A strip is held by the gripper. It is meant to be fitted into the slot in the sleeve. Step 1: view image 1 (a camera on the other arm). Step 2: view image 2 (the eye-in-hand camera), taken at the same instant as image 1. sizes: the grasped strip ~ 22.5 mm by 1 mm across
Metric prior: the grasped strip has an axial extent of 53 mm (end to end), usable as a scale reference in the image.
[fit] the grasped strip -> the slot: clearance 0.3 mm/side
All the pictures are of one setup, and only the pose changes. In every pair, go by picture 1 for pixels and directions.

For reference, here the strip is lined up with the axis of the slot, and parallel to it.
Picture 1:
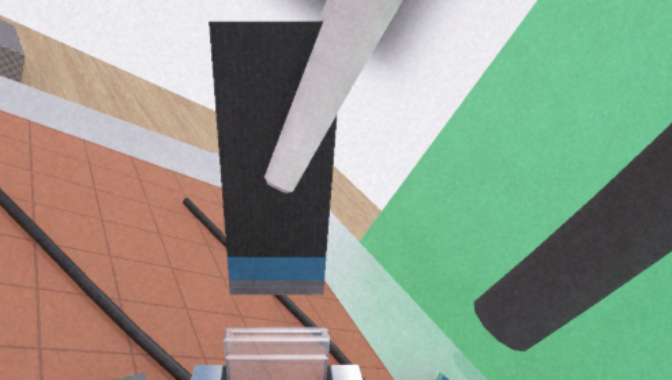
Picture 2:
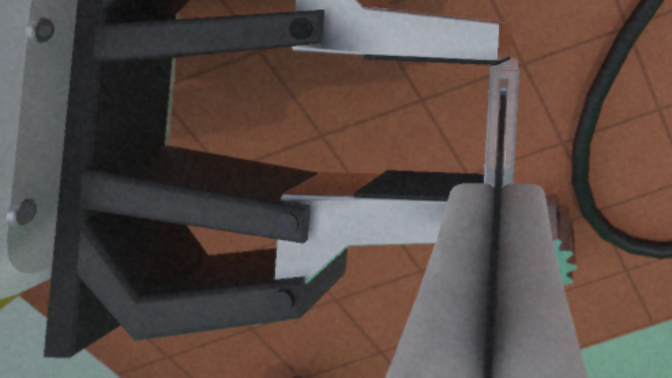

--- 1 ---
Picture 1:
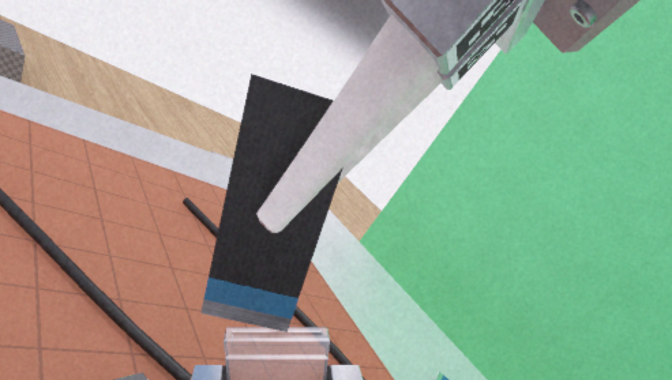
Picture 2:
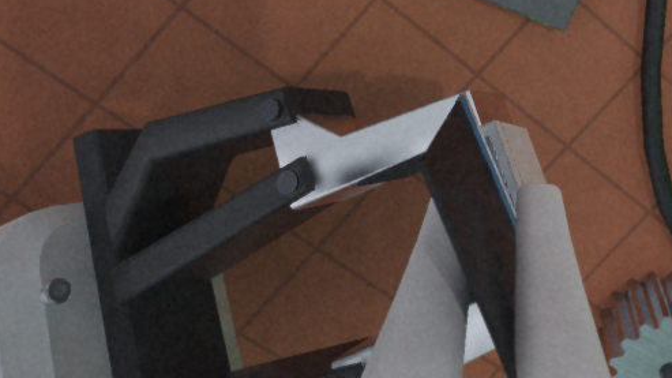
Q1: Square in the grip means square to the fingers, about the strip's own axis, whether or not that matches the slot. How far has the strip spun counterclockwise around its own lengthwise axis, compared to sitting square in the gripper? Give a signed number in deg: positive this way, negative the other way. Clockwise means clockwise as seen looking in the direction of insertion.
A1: 25.5
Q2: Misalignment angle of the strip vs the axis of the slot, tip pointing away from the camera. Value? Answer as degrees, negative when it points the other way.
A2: -5.1
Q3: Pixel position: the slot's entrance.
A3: [276, 333]

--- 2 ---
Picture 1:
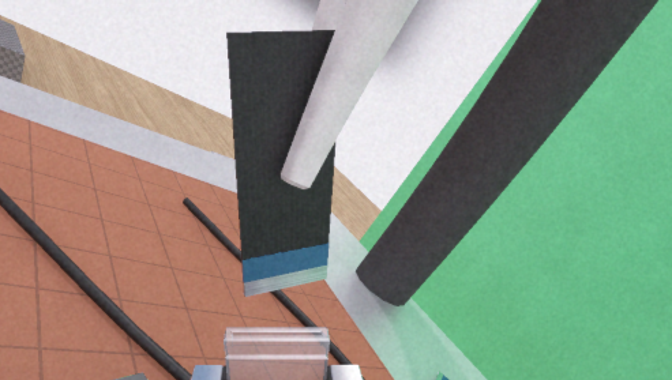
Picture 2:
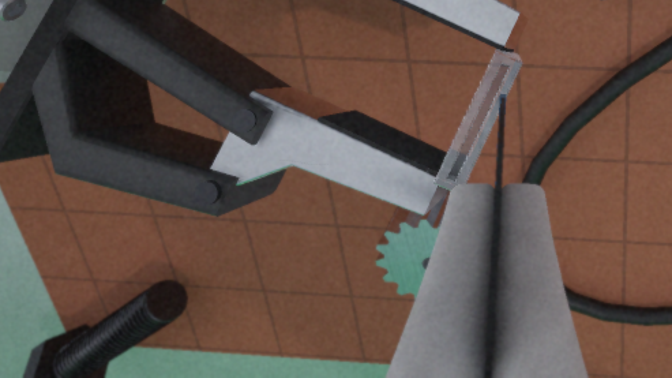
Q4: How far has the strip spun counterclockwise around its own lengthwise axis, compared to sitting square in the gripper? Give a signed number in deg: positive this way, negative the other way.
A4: 0.0
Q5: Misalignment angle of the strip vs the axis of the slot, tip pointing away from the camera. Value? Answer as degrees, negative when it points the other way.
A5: 0.5
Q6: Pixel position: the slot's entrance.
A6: [276, 333]

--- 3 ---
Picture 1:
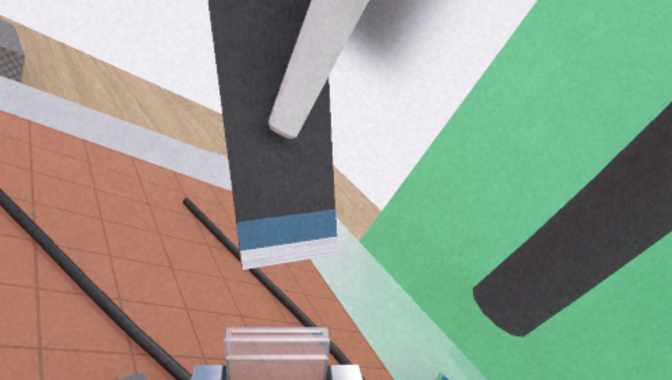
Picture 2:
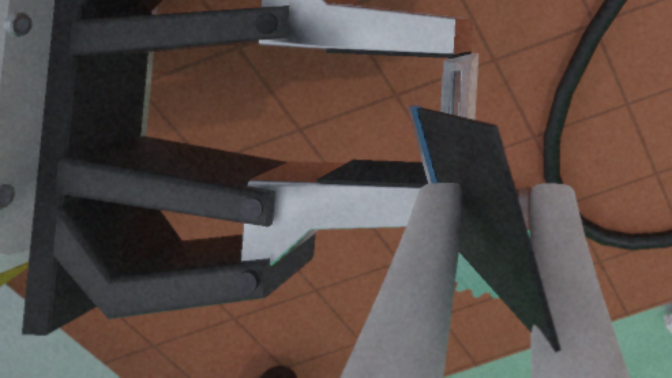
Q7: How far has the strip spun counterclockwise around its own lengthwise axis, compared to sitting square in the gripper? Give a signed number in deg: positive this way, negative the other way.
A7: 19.6
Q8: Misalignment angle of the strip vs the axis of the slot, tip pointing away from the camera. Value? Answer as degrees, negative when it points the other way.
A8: -16.2
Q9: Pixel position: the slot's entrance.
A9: [276, 333]

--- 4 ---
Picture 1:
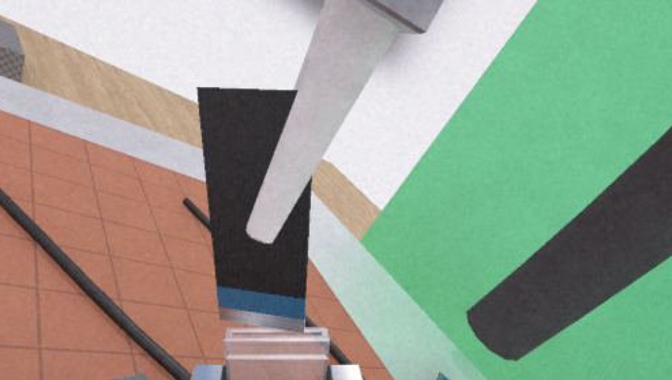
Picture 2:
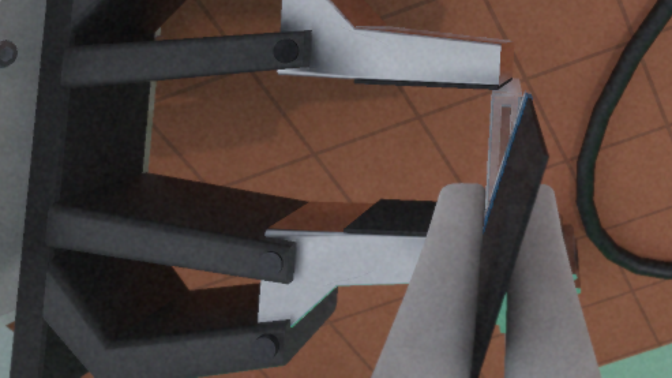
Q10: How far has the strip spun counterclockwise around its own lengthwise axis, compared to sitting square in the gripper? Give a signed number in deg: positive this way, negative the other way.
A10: -15.3
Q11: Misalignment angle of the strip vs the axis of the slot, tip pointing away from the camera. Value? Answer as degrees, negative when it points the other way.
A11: 0.0
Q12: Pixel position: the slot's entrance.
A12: [276, 333]

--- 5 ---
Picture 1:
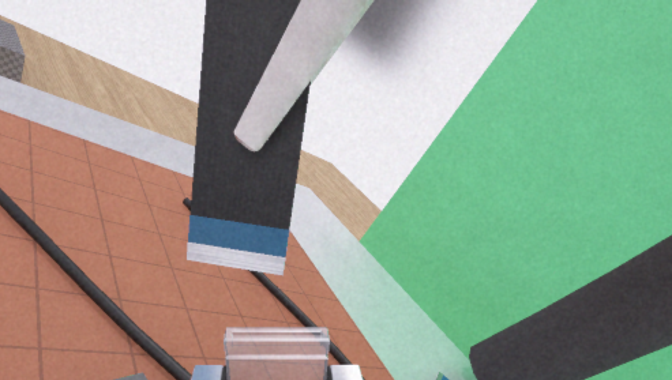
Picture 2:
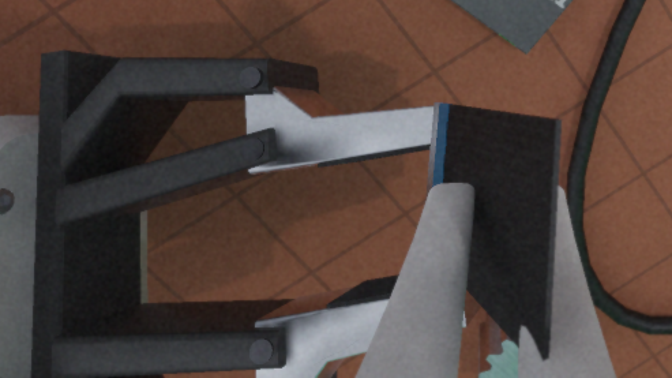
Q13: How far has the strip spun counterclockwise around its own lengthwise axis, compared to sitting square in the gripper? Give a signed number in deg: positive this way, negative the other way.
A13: -0.8
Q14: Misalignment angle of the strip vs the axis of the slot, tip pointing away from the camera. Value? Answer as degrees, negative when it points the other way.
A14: -18.6
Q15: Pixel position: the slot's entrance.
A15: [276, 333]
